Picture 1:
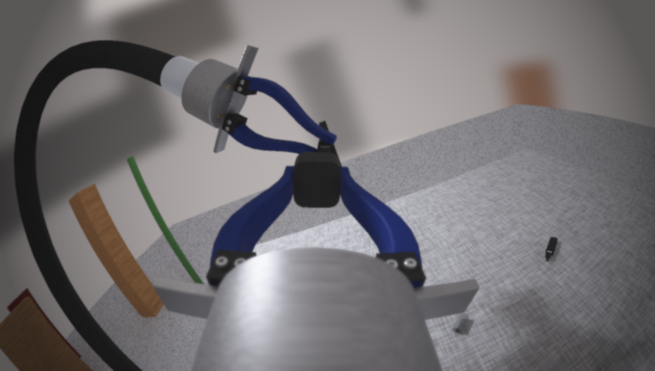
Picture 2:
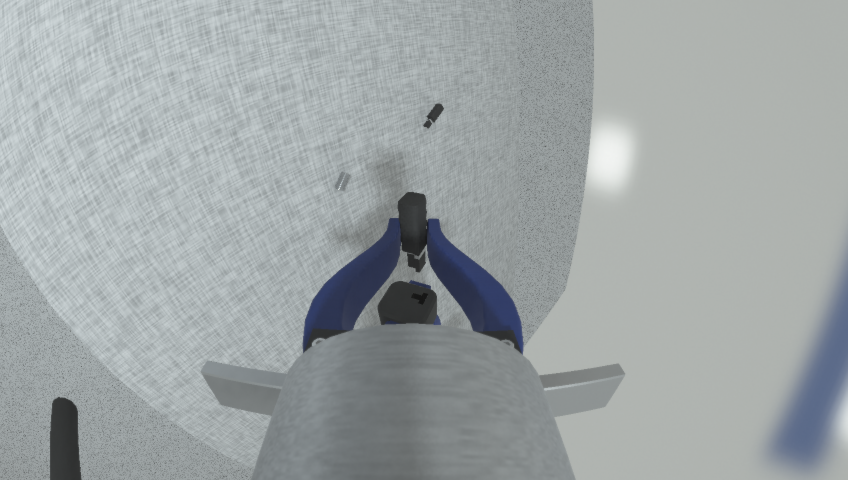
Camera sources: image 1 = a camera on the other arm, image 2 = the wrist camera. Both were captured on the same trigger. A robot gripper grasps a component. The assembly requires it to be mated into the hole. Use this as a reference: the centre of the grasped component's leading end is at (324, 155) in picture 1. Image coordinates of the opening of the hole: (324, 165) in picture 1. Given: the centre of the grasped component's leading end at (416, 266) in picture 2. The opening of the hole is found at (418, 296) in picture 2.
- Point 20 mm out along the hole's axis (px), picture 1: (323, 157)
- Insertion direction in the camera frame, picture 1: [0.04, 0.44, -0.90]
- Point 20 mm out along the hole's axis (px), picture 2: (417, 278)
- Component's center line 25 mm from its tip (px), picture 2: (414, 236)
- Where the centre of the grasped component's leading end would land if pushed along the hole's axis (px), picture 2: (417, 295)
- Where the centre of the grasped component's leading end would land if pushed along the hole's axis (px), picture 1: (325, 167)
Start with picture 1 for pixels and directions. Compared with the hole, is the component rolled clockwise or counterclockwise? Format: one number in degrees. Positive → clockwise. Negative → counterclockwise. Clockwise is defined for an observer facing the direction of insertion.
1.6
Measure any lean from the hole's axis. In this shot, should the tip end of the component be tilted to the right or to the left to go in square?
It should be tilted to the right.
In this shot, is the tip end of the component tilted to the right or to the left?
It's tilted to the left.
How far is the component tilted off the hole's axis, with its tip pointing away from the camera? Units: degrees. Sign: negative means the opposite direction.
-2.0
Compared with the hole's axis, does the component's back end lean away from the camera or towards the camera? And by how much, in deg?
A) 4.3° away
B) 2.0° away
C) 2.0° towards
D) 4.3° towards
B
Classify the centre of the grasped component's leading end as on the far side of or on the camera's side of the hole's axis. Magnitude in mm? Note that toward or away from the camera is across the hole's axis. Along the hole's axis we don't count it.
1 mm to the far side
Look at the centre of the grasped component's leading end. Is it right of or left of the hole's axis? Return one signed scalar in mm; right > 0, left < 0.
1
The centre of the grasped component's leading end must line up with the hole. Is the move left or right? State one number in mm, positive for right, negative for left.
-1
